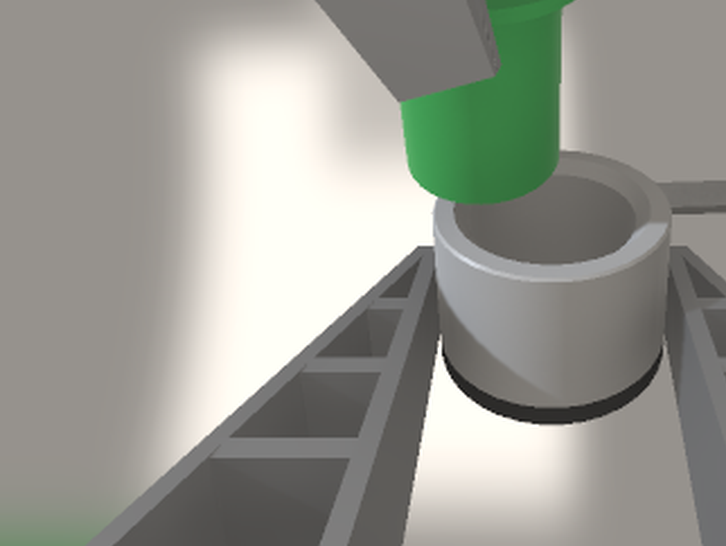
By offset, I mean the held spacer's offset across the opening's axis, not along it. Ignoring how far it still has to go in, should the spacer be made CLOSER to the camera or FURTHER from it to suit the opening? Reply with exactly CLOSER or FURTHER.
CLOSER
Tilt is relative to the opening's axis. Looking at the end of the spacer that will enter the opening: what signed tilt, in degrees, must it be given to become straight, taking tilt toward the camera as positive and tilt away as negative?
11°
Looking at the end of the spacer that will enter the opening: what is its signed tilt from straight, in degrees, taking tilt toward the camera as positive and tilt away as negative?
-11°
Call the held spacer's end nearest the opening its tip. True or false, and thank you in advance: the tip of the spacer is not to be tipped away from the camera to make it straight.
True
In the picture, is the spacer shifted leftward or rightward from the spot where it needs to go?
It's shifted leftward.
